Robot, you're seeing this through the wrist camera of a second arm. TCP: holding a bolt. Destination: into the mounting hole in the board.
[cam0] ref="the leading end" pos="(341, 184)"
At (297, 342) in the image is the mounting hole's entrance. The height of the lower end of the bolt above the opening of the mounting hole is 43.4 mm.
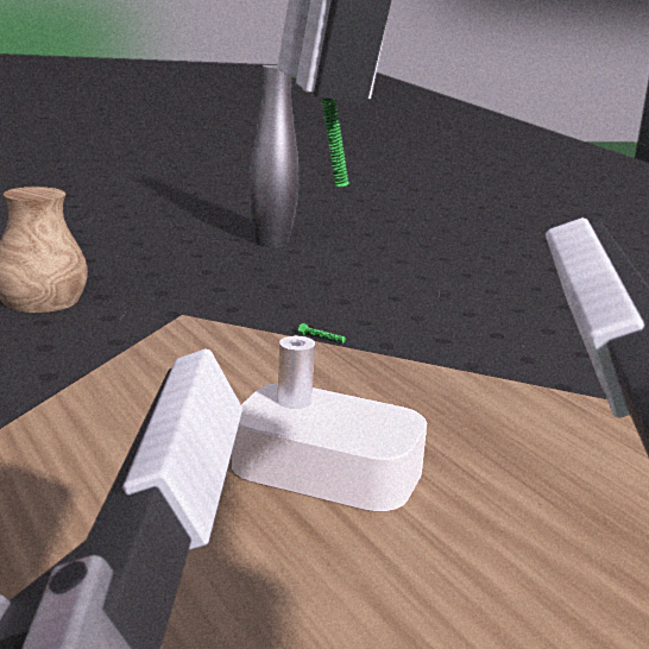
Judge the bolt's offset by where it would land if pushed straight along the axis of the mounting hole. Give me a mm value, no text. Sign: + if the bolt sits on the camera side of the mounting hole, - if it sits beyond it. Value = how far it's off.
18.2
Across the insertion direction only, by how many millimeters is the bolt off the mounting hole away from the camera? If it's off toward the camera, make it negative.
-18.2 mm
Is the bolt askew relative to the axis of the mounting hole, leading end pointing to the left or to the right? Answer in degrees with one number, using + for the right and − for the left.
12
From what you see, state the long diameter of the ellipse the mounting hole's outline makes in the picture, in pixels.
14
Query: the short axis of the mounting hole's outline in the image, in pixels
5
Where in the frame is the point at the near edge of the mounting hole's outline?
(297, 345)
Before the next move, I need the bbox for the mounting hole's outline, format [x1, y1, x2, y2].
[290, 340, 304, 345]
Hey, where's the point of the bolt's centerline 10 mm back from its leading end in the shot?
(334, 136)
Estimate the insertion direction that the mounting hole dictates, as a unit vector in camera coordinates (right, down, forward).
[-0.08, 0.93, 0.35]
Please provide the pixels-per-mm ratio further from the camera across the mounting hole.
1.6
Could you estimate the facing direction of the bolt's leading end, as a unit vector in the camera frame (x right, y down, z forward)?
[0.13, 0.92, 0.38]
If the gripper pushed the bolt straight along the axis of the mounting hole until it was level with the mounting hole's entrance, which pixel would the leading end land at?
(329, 376)
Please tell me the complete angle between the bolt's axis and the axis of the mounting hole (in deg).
12
